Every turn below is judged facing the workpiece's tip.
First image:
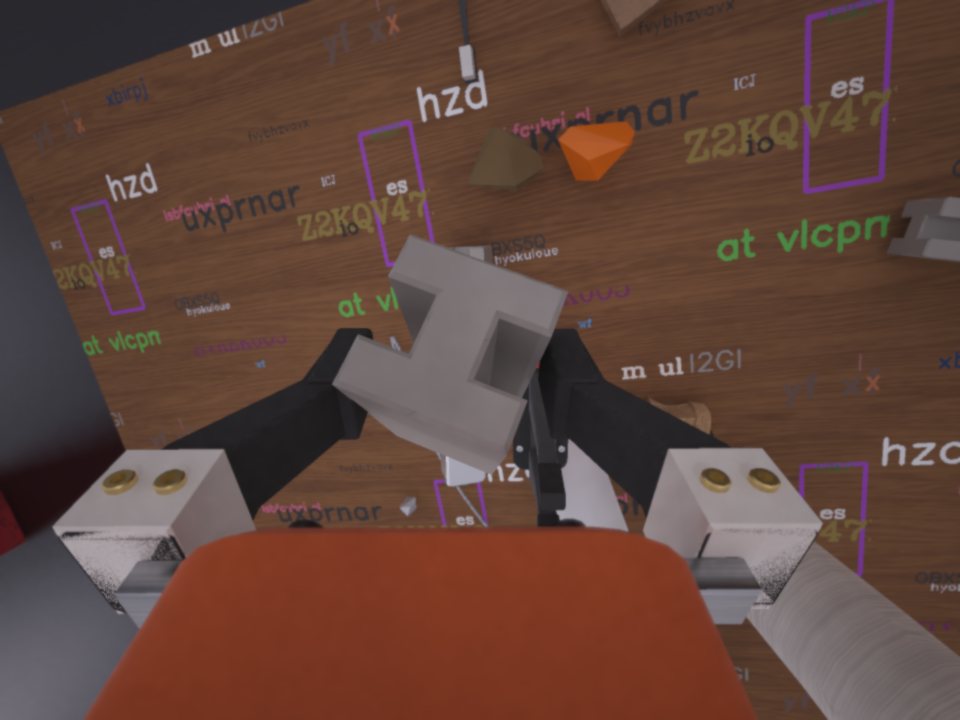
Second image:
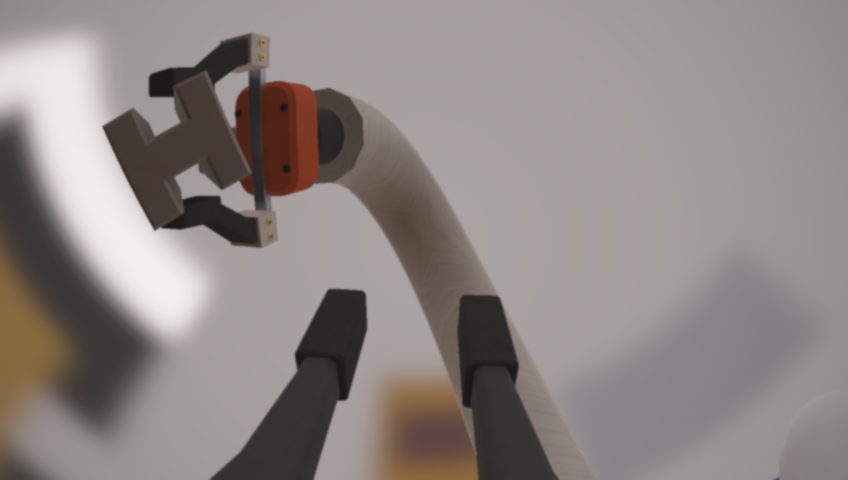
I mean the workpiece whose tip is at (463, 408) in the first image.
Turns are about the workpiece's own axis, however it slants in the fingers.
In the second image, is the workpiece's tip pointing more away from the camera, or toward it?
toward
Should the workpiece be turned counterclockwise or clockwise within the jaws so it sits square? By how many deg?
22° clockwise
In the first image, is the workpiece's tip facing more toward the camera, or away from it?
away
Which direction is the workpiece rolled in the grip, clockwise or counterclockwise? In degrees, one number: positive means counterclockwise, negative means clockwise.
22
